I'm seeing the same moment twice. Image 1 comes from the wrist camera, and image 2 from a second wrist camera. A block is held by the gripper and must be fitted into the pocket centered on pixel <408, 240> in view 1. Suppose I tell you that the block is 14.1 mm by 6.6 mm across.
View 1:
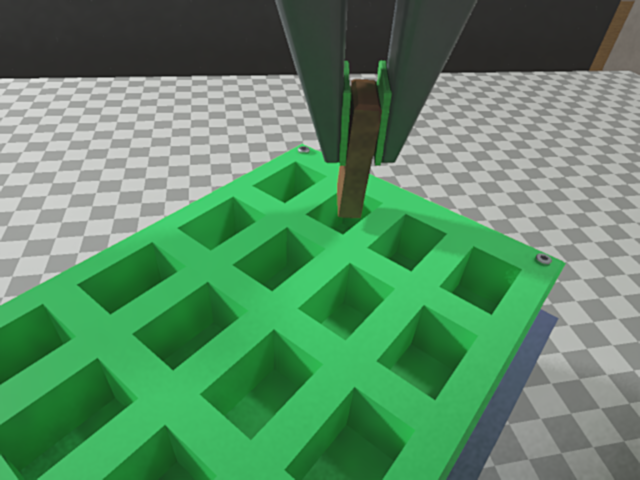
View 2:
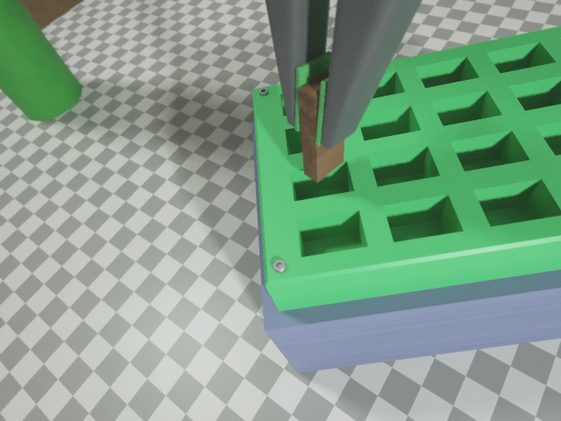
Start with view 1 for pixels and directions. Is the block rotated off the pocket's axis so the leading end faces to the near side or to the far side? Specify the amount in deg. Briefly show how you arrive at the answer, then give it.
If it were straight, the block would be seen about 55° from end-on
It's seen about 48° from end-on
Its top leans 55 - 48 = 7° to the near side, so its leading end points to the far side
Answer: 7° to the far side
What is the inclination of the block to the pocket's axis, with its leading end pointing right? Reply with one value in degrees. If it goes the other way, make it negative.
-2
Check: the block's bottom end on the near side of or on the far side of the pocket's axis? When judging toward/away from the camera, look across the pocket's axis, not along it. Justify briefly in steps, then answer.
View 1: leading end at (348, 203), pocket at (408, 240)
View 2: leading end at (324, 169), pocket at (312, 137)
Let g be the gap along the axis, d the offset away from view 1's camera, and s the offset to the right in view 1
s ≈ -19.4 mm
In view 1 it looks 6.5 mm out along the axis: 0.78 g + 0.62 d + 0.06 s = 6.5
In view 2 it looks 2.2 mm across the axis (right is positive): -0.89 d - 0.46 s = 2.2
Solving: g = 3.8 mm, d = 7.6 mm
Answer: Far side
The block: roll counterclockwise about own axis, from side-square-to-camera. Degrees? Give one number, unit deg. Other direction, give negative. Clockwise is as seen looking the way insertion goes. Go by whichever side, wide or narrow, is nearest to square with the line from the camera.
+9
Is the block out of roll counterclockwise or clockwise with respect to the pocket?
Counterclockwise
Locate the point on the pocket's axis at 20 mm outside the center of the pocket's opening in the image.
(423, 182)
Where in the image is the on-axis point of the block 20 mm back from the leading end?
(357, 148)
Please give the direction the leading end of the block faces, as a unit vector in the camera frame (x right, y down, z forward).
[-0.07, 0.67, 0.74]
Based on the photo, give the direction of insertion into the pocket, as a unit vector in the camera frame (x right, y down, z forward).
[-0.06, 0.75, 0.66]
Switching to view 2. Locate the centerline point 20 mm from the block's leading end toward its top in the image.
(323, 126)
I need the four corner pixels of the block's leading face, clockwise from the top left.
(307, 175), (330, 158), (340, 163), (317, 182)
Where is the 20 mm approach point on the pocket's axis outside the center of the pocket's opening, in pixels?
(306, 98)
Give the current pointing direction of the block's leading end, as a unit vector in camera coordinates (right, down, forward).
[0.09, 0.62, 0.78]
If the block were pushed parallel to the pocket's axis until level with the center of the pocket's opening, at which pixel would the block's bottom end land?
(324, 176)
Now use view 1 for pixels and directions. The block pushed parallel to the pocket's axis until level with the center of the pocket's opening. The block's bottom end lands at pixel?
(346, 213)
